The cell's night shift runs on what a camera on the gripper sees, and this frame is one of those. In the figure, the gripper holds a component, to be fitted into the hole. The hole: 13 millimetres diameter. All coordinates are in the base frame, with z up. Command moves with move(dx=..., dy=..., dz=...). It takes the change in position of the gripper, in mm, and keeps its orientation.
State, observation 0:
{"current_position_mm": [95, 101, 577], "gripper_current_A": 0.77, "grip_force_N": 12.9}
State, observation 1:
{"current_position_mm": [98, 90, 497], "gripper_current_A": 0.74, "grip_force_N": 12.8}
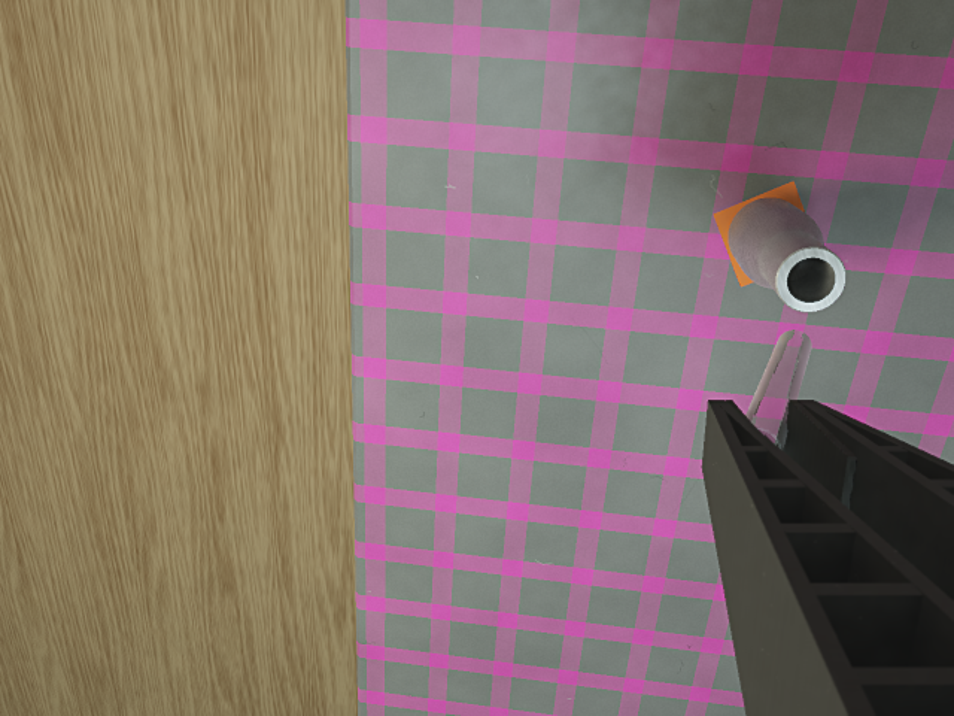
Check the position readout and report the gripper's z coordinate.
497

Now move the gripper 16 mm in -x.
move(dx=-16, dy=0, dz=0)

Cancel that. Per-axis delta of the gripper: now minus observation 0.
[3, -11, -80]

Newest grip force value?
12.8 N
